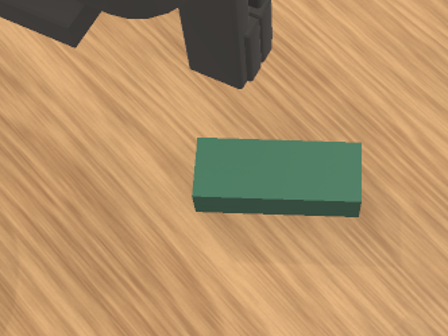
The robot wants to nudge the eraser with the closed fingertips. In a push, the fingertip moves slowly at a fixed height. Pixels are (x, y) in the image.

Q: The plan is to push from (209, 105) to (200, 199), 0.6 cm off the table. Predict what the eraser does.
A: It slides, and turns counterclockwise by about 45° (seen from above).

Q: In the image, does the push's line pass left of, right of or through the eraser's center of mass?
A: Left of it

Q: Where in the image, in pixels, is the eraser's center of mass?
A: (278, 177)
